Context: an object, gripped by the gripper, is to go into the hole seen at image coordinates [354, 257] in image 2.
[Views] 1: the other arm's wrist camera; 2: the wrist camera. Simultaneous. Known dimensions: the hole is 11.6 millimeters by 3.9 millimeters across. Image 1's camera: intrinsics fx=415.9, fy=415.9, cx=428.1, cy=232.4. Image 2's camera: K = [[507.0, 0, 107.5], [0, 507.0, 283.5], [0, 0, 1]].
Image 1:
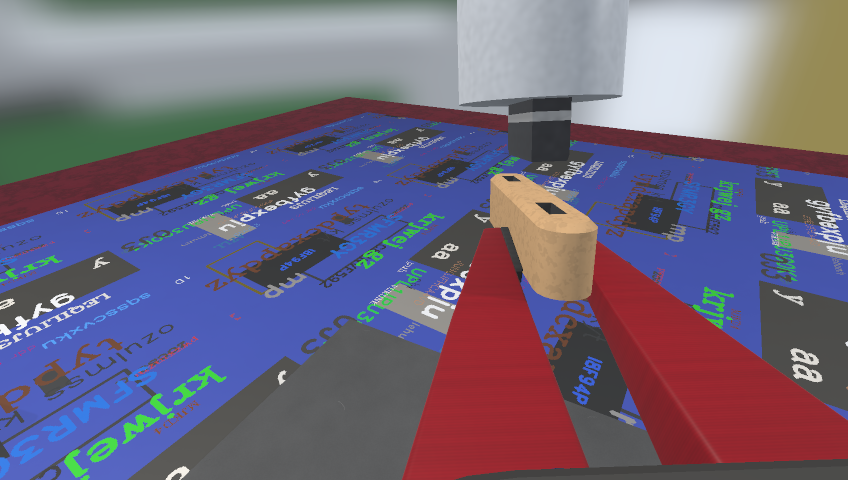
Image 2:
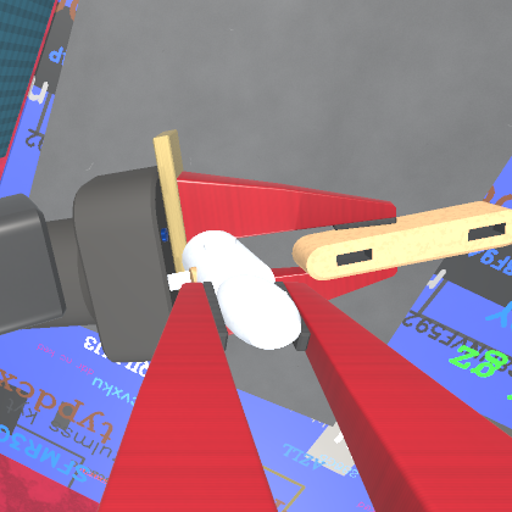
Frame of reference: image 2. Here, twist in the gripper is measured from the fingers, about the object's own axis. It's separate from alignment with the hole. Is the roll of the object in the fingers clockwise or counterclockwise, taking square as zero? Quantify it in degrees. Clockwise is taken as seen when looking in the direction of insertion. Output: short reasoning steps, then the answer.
Across its tip, its midline runs from x=189, y=254 to x=225, y=248
Square in the fingers, that would run from x=189, y=251 to x=225, y=251
So it's rolled about 11° counterclockwise
=> 11 deg counterclockwise

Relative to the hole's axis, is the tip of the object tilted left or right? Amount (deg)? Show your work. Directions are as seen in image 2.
Tip at x=207, y=251
50 mm back along its center line: x=261, y=315
If it were straight, that would be at x=252, y=321
The difference has a component of 8.4 px right
At about 4.97 px/mm, that's 8.4 / 4.97 = 1.7 mm
Its tail end leans asin(1.7 / 50) = 2° that way, so its tip points left
=> 2 deg left

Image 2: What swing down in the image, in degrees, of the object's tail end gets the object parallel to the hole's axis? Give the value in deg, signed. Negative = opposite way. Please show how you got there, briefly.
Tip at x=207, y=251
50 mm back along its center line: x=261, y=315
If it were straight, that would be at x=252, y=321
The difference has a component of 5.8 px up in the image
At about 4.57 px/mm, that's 5.8 / 4.57 = 1.3 mm
Its tail end leans asin(1.3 / 50) = 1° that way, so its tip points down in the image
=> +1

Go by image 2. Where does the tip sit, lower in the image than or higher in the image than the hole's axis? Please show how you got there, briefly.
Tip at x=207, y=251, hole at x=354, y=257
Gap along the axis ≈ 17.3 mm
Pushed straight in, it lands at x=198, y=236
Its miss has a component of 20.8 px up in the image
Scale that way ≈ 2.95 px/mm
Offset = 20.8 / 2.95 = 7.1 mm
=> higher

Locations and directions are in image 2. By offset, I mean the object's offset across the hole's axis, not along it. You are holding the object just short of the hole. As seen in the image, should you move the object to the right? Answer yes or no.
Yes
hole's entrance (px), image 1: x=550, y=207
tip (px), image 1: x=534, y=157
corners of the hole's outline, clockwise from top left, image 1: x=534, y=202, x=551, y=202, x=567, y=213, x=549, y=214
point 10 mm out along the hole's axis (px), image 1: x=552, y=163
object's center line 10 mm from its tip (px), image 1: x=537, y=51
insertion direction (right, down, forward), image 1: [0.02, 0.96, 0.28]
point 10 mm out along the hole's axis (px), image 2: x=368, y=266
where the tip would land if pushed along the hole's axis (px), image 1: x=527, y=310

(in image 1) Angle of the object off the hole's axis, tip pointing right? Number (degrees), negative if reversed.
+2

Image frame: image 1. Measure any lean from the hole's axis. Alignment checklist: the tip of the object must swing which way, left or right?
left

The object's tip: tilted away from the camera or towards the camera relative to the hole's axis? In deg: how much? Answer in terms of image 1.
2 deg towards
